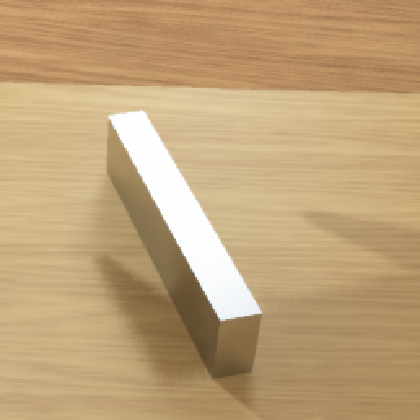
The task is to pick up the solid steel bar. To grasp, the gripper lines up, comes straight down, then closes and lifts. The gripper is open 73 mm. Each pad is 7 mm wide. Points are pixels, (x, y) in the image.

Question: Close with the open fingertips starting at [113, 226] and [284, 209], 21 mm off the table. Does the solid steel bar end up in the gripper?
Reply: Yes.
